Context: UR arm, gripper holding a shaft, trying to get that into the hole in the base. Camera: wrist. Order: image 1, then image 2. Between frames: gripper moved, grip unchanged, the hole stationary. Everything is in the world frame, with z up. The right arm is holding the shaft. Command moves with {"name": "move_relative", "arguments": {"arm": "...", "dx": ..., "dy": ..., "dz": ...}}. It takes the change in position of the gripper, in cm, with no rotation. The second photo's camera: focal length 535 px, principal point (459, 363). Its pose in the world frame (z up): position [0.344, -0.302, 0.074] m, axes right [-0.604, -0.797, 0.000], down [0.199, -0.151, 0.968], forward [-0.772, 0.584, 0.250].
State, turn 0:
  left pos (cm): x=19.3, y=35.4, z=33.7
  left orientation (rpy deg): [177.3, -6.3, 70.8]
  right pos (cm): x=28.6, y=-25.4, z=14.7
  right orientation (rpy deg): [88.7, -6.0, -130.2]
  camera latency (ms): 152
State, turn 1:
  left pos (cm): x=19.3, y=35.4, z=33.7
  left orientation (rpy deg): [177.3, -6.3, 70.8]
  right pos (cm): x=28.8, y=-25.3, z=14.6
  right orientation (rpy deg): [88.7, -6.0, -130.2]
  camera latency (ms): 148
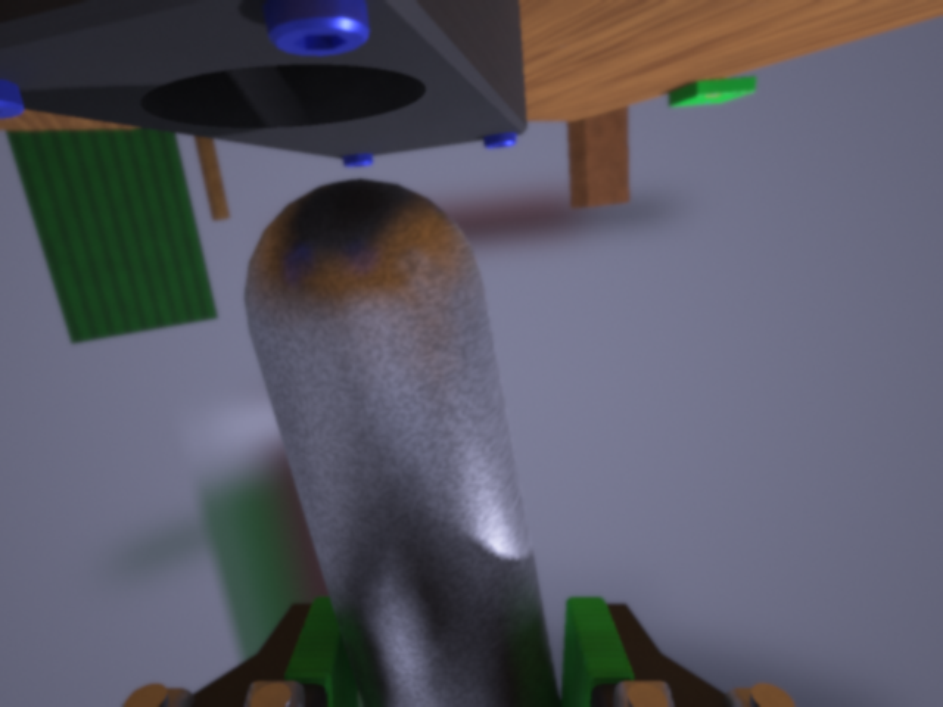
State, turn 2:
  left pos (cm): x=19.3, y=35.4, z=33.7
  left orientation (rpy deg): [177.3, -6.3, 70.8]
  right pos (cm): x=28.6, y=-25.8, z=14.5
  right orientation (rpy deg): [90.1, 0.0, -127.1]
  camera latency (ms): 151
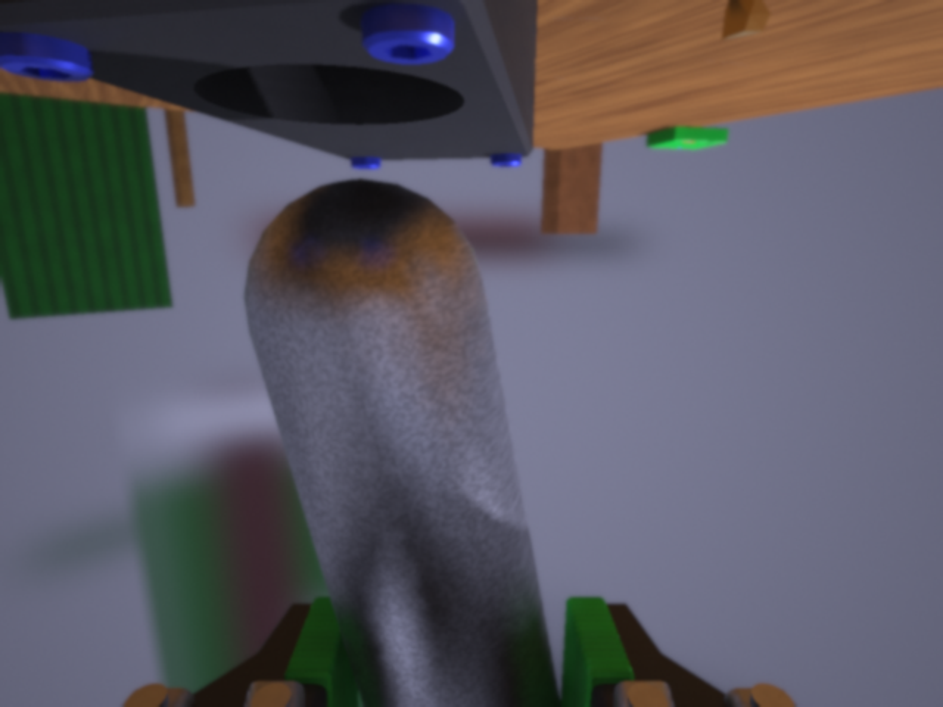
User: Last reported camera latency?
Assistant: 151 ms
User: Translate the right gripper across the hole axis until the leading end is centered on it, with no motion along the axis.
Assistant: {"name": "move_relative", "arguments": {"arm": "right", "dx": 0.0, "dy": 0.0, "dz": 0.0}}
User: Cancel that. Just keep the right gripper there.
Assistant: {"name": "move_relative", "arguments": {"arm": "right", "dx": 0.0, "dy": 0.0, "dz": 0.0}}
